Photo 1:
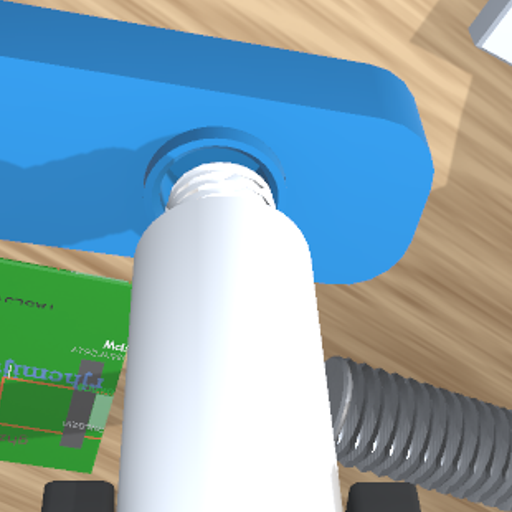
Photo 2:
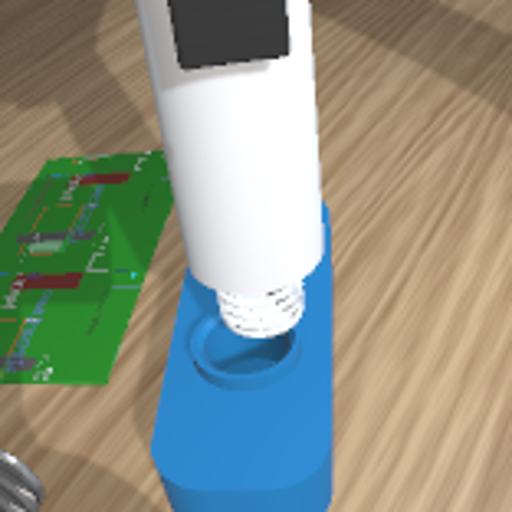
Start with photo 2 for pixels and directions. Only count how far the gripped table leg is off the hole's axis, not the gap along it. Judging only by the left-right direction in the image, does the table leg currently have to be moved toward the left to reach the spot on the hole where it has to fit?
Yes
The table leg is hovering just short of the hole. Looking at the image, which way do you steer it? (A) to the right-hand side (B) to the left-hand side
B
